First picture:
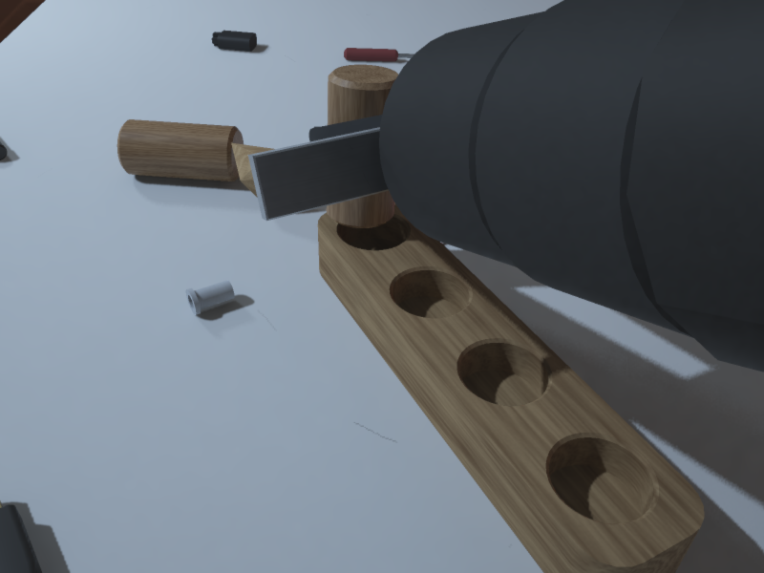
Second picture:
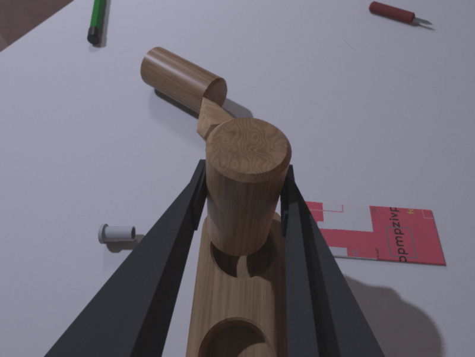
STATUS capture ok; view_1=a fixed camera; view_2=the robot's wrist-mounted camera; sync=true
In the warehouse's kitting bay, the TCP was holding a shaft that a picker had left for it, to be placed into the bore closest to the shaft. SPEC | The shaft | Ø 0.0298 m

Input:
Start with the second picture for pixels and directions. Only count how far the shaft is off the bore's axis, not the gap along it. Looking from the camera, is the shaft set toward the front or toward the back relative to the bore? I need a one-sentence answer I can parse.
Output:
It is set toward the back.
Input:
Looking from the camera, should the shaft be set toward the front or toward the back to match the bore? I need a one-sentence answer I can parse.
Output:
It should be set toward the front.
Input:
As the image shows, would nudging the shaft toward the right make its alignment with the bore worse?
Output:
No
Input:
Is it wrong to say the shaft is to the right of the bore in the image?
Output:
Yes
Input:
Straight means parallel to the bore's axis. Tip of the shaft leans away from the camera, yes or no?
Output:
No
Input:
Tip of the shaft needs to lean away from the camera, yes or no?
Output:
Yes
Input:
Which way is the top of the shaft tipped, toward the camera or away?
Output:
away
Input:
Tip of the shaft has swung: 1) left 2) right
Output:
1
